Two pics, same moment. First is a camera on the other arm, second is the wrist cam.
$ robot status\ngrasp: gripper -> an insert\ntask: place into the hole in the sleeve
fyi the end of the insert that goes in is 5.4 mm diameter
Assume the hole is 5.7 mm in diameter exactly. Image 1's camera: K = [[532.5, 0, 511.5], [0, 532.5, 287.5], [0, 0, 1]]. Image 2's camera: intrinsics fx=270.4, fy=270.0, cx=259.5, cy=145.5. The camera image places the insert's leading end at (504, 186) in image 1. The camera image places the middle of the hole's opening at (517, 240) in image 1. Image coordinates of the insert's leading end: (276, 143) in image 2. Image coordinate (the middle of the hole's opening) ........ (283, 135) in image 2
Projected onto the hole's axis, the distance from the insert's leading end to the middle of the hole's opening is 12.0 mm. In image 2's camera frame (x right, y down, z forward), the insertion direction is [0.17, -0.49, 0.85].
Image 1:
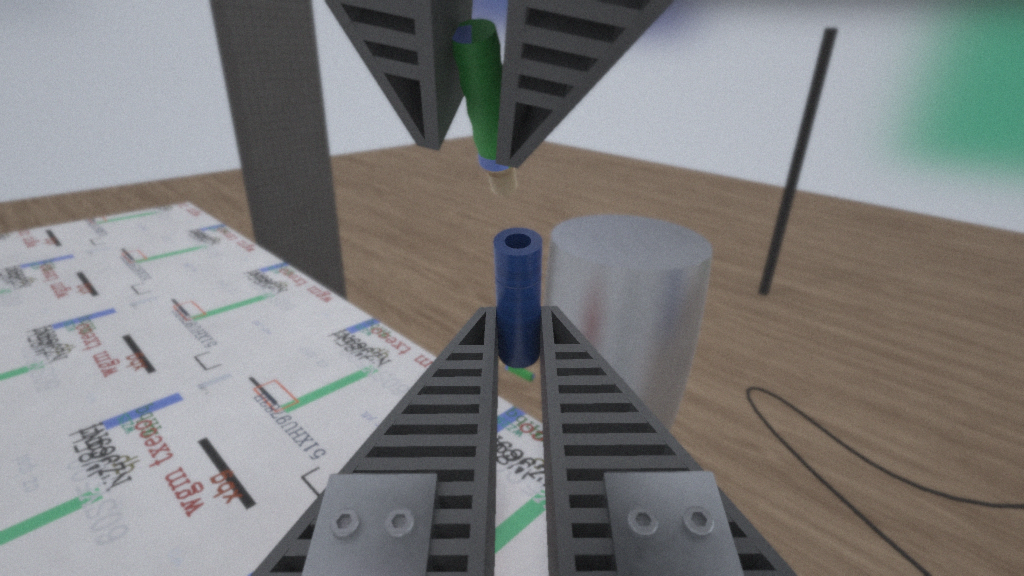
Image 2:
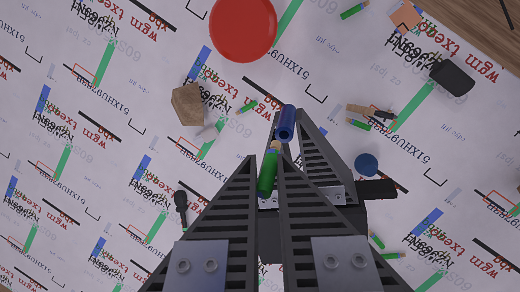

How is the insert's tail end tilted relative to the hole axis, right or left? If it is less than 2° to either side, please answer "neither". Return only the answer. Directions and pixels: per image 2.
neither
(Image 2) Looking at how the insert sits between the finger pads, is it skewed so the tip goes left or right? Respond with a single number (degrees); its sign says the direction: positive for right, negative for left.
14
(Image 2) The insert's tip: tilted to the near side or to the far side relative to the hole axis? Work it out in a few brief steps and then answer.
If it were straight, the insert would be seen about 30° from end-on
It's seen about 46° from end-on
Its tail end leans 46 - 30 = 16° to the far side, so its tip points to the near side
So: Near side
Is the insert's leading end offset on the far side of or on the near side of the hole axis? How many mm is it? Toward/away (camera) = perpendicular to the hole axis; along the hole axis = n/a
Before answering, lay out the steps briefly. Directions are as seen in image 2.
Image 2: tip at (276, 143), hole at (283, 135)
Image 1: tip at (504, 186), hole at (517, 240)
Let g be the gap along the axis, d the offset away from image 2's camera, and s the offset to the right in image 2
s ≈ -3.0 mm
In image 2 it looks 5.0 mm out along the axis: 0.47 g + 0.88 d + 0.02 s = 5.0
In image 1 it looks 10.8 mm out along the axis: 0.82 g - 0.53 d - 0.21 s = 10.8
Solving: g = 12.0 mm, d = -0.6 mm
So: 0.6 mm to the near side
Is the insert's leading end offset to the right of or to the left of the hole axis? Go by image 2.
Left
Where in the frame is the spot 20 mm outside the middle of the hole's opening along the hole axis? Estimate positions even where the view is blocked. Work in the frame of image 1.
(516, 153)
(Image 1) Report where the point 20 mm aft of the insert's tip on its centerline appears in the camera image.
(487, 100)
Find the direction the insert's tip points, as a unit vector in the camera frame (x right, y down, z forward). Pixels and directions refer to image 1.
[0.14, 0.58, 0.80]
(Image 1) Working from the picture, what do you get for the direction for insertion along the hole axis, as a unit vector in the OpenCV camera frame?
[0.02, 0.77, 0.64]
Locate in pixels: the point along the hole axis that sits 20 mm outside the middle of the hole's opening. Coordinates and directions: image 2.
(280, 153)
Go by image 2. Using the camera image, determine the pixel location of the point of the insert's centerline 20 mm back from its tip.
(268, 172)
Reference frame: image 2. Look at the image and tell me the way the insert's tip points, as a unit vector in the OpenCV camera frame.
[0.22, -0.70, 0.68]
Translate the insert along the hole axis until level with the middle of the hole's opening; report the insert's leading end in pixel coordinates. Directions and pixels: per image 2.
(278, 132)
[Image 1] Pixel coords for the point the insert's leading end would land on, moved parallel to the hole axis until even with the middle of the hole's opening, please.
(505, 236)
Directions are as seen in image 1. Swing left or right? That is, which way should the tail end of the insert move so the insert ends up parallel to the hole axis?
Right
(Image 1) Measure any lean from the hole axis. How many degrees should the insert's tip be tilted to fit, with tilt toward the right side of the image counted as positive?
-7°
